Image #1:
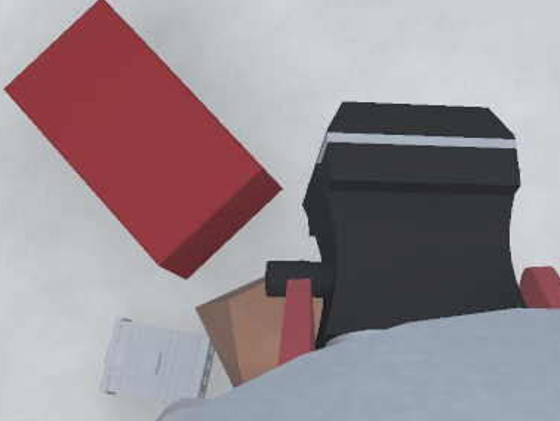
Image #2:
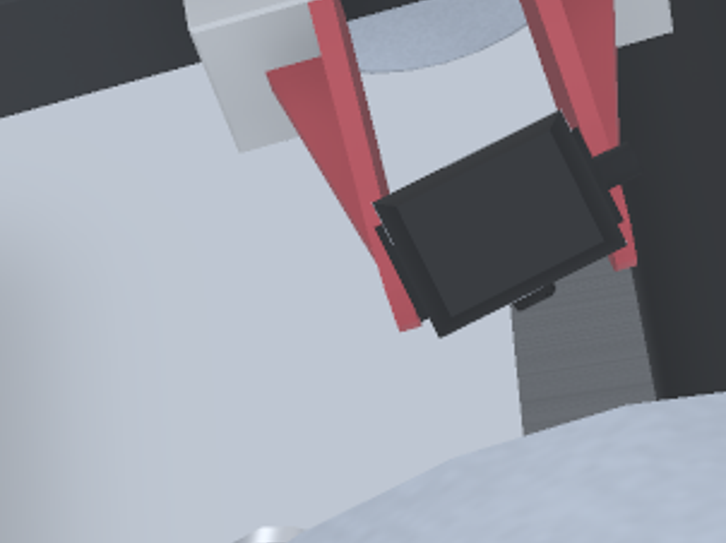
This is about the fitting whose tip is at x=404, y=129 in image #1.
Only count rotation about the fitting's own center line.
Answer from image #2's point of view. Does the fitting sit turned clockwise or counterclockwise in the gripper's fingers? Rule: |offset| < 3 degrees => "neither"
Counterclockwise
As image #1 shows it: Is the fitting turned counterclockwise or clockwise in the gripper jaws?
Clockwise
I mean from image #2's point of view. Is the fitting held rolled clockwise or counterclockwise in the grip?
Counterclockwise
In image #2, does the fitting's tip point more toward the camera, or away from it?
Toward
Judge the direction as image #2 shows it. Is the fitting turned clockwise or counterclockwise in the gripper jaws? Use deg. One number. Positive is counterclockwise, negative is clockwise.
10.6
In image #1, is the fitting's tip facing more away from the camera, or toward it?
Away
